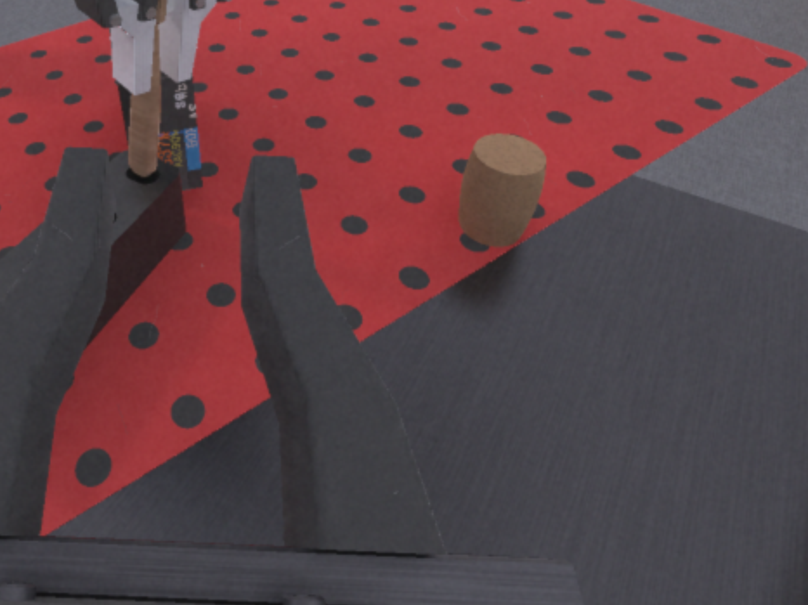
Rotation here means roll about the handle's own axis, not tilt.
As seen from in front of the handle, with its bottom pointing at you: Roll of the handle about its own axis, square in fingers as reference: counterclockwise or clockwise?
clockwise
